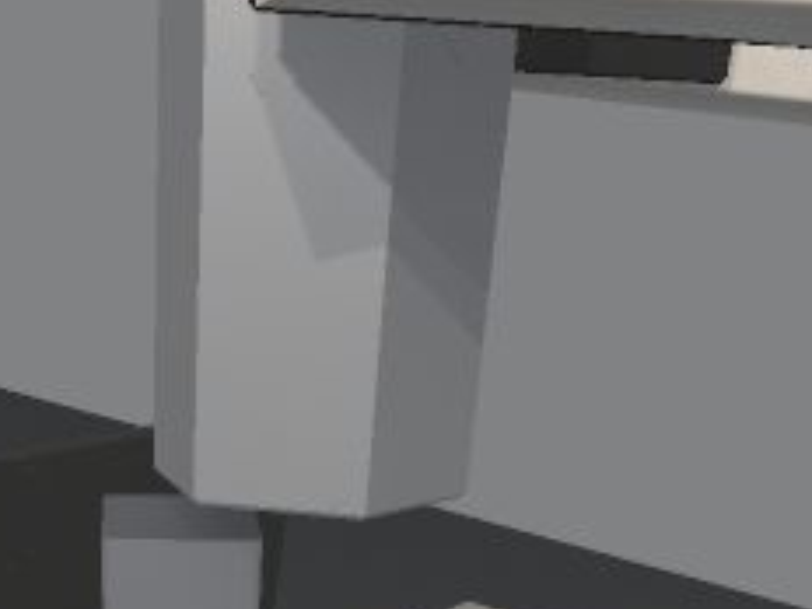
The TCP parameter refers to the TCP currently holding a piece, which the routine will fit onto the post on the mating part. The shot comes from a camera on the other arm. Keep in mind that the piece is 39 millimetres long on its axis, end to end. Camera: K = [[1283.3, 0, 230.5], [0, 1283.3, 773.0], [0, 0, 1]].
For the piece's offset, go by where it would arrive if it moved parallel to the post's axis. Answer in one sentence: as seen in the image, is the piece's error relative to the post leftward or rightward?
Its error is rightward.

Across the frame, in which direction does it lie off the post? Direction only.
right

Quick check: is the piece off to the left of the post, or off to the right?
It's off to the right.

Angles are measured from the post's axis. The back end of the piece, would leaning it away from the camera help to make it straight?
No

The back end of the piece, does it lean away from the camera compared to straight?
Yes
